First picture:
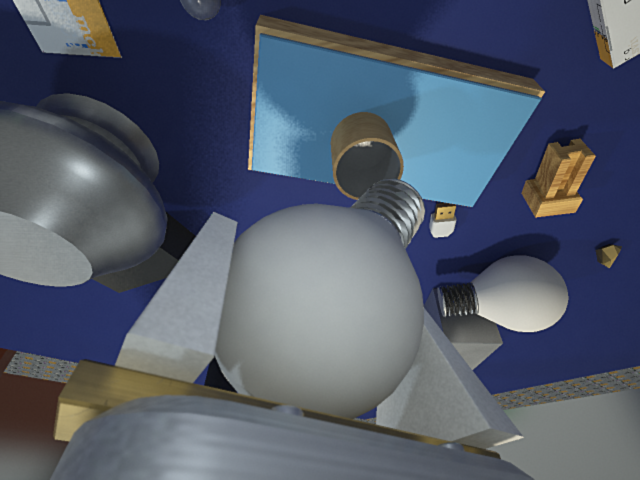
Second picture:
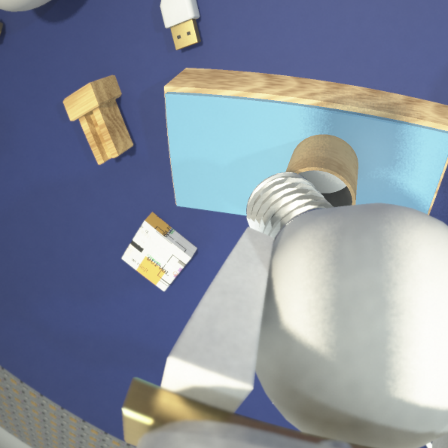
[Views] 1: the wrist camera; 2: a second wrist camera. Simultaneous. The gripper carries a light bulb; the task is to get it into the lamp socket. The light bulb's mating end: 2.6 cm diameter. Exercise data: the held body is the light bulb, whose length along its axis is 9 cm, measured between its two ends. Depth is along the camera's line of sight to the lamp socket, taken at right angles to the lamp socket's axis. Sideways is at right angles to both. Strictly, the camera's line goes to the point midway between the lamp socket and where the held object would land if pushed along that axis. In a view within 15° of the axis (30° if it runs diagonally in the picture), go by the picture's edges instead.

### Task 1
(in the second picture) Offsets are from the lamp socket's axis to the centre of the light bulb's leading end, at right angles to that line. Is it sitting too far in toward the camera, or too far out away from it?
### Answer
Too far in toward the camera
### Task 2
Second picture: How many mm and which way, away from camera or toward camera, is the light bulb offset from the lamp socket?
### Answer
4 mm toward the camera.
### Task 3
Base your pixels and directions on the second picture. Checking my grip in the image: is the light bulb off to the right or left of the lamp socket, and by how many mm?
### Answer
Left, 12 mm
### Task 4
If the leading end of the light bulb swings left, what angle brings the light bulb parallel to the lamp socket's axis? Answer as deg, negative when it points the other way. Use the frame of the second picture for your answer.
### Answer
-31
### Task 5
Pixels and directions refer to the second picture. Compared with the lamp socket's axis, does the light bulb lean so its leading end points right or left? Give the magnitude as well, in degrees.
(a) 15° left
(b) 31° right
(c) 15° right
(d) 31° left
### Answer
d
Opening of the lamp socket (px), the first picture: (368, 171)
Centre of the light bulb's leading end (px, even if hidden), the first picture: (395, 205)
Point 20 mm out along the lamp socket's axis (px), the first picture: (374, 198)
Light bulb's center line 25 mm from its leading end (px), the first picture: (368, 239)
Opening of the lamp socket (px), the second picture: (316, 201)
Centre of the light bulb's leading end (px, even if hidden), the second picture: (280, 204)
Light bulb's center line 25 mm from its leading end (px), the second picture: (310, 245)
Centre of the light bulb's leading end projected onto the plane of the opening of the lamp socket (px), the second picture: (287, 183)
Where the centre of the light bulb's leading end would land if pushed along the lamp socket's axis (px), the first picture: (389, 188)
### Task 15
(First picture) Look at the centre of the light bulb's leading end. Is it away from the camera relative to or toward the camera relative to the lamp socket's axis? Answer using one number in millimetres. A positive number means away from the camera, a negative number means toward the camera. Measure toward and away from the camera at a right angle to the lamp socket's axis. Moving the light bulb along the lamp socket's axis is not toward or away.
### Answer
11
